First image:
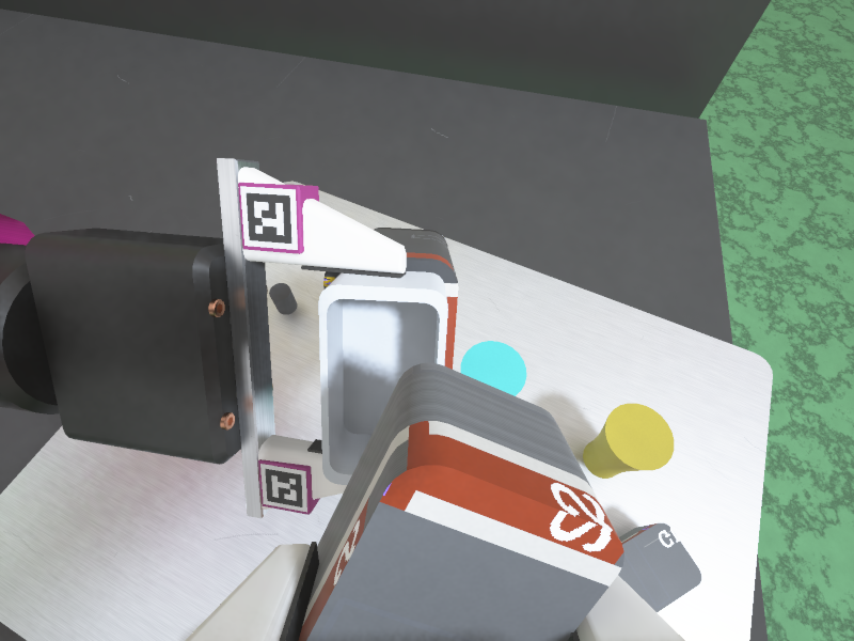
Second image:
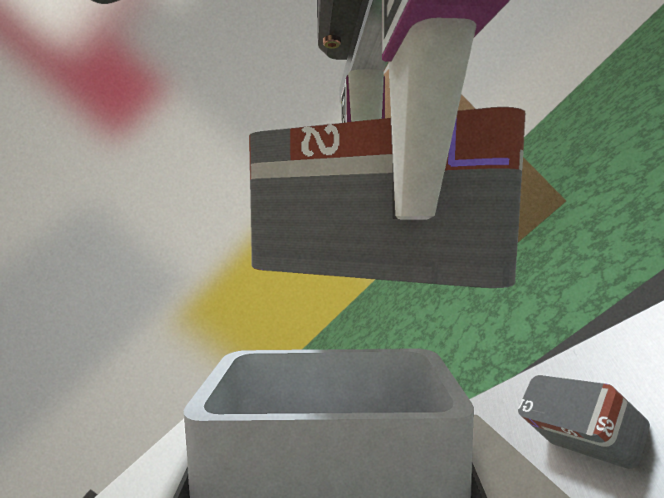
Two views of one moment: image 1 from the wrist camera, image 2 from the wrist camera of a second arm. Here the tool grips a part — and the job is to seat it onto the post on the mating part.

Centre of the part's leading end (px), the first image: (428, 499)
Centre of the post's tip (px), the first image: (381, 394)
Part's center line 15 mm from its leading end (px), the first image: (429, 557)
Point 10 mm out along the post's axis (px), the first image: (377, 413)
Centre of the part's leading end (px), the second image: (379, 266)
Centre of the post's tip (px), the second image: (329, 377)
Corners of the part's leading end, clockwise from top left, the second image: (240, 268), (306, 253), (504, 264), (518, 291)
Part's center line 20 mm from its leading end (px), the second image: (381, 186)
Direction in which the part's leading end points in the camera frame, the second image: [0.00, 0.99, 0.11]
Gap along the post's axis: 23 mm
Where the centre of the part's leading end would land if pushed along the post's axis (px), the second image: (379, 353)
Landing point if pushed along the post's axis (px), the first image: (428, 440)
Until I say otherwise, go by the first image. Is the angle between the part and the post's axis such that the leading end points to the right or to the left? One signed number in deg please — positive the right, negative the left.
-1
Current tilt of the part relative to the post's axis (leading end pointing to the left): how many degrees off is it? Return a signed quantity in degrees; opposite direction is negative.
1
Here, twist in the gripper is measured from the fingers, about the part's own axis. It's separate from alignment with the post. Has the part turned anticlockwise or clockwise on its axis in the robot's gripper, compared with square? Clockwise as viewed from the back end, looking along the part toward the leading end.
Clockwise
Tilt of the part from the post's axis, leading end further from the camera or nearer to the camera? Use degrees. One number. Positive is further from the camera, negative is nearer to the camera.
-1
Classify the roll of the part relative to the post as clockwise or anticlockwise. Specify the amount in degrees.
Clockwise, 22°
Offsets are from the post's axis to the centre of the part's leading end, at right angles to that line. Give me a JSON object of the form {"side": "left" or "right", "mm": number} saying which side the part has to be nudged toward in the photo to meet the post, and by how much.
{"side": "left", "mm": 13}
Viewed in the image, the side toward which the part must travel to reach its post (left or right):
Left
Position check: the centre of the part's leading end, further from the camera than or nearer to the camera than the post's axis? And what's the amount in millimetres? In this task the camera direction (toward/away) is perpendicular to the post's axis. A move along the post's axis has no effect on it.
Further, 12 mm
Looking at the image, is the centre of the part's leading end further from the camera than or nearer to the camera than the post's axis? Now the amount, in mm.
Further, 12 mm
